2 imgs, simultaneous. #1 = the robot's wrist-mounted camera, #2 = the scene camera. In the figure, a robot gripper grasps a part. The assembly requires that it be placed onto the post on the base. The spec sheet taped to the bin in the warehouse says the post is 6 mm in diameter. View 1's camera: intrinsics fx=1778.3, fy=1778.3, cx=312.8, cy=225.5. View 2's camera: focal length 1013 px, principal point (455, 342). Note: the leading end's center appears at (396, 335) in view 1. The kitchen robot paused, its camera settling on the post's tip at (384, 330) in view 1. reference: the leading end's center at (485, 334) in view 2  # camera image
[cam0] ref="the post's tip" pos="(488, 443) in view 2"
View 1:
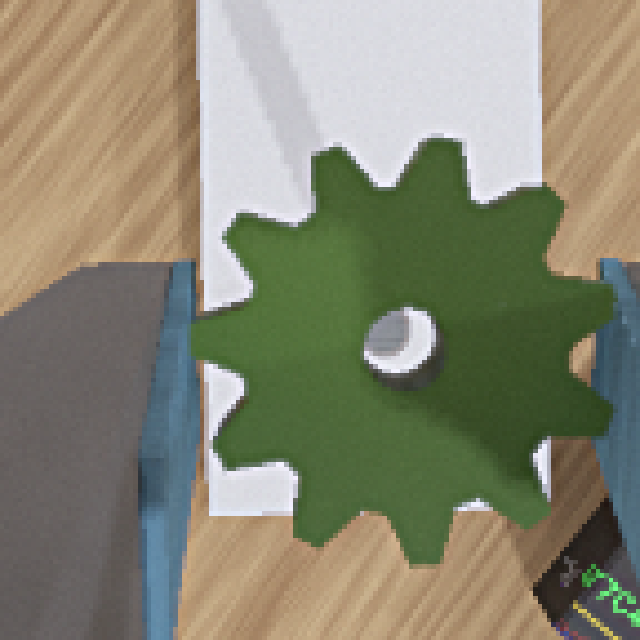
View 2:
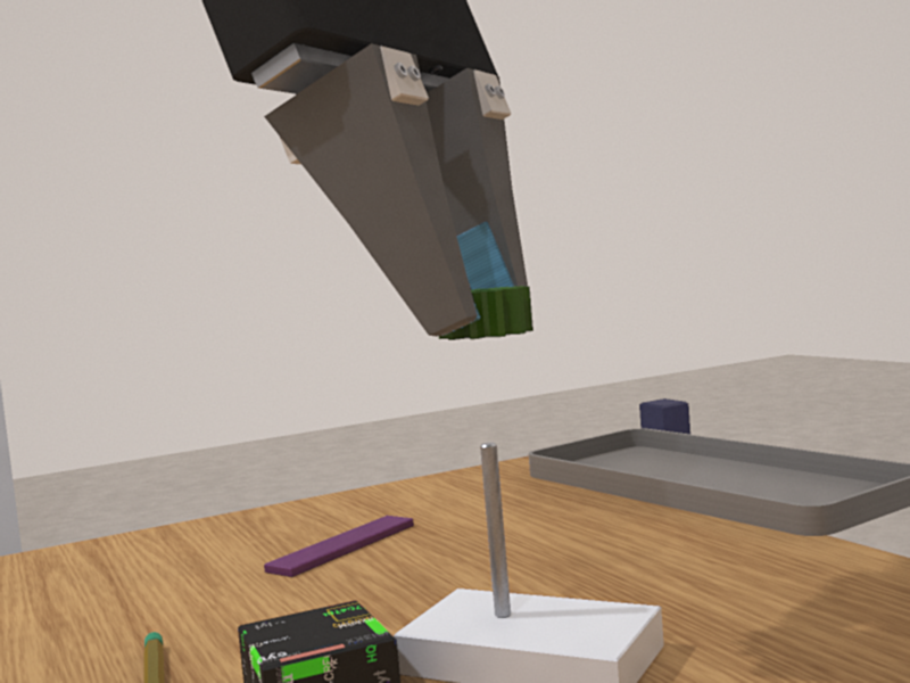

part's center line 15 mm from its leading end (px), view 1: (405, 350)
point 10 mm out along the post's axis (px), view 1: (388, 337)
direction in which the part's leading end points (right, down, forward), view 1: [0.00, -0.01, 1.00]
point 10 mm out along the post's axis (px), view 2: (486, 415)
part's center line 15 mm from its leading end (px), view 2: (482, 291)
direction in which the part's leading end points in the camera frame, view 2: [0.09, 0.99, 0.09]
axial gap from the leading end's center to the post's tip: 38.5 mm
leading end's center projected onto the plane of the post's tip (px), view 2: (495, 443)
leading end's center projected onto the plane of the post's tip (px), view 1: (378, 308)
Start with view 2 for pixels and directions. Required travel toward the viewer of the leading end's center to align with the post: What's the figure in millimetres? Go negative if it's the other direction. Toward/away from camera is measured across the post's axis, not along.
-0.5
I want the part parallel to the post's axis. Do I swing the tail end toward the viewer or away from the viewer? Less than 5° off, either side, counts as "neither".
neither
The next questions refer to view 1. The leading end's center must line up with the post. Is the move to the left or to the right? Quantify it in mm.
right, 0.6 mm
